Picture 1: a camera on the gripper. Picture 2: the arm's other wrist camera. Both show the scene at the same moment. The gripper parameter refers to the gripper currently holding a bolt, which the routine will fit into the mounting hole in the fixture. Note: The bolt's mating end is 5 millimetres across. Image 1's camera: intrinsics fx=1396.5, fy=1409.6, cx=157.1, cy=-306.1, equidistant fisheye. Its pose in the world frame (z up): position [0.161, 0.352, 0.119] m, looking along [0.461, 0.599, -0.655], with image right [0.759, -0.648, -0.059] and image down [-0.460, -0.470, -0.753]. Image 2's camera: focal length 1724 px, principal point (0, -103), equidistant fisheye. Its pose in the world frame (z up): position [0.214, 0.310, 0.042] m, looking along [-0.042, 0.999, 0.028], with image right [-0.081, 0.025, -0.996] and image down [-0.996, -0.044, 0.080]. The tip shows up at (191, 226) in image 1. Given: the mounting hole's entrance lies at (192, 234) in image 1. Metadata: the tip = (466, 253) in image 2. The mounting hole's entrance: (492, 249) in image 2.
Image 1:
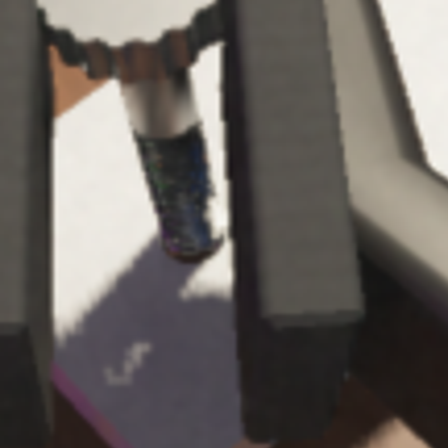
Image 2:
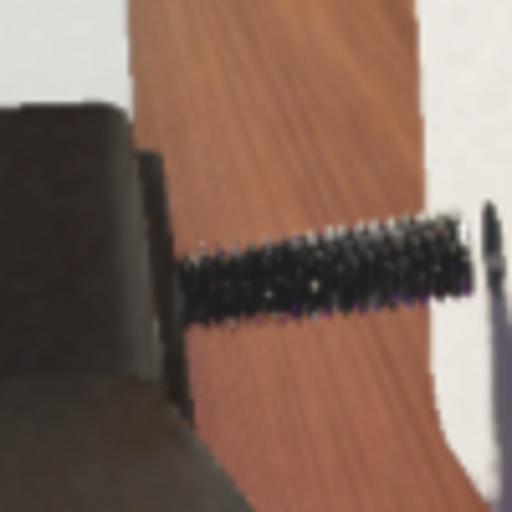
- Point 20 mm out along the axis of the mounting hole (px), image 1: (180, 97)
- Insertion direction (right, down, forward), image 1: [0.06, 0.75, 0.66]
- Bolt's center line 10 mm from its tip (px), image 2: (270, 281)
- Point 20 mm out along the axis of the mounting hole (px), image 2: (97, 288)
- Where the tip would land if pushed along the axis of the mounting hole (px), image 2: (492, 250)
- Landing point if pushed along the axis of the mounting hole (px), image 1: (192, 234)

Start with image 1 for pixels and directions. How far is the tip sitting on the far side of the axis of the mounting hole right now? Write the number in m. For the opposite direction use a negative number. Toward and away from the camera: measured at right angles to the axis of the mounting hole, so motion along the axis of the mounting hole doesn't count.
0.000

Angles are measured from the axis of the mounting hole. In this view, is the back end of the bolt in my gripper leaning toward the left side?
Yes

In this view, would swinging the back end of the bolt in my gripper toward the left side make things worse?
Yes

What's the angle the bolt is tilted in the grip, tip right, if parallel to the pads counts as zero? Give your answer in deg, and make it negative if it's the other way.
7

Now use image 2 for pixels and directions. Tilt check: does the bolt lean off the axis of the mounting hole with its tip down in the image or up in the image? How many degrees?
Up, 2°

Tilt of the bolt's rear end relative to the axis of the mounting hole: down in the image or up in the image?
Down

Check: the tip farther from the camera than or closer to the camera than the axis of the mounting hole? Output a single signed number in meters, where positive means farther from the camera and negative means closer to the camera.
0.000
